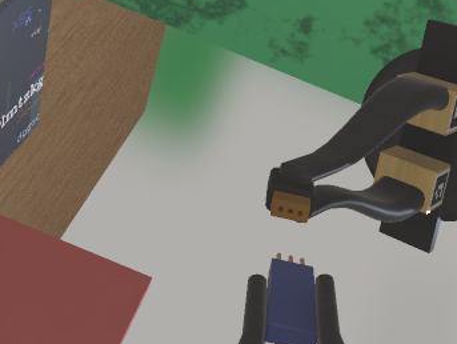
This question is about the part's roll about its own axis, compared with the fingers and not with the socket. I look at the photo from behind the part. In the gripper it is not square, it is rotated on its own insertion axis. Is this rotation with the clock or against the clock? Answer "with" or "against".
with

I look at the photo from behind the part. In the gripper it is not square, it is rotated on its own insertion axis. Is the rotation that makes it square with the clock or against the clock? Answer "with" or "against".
against

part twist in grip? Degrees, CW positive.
+13°
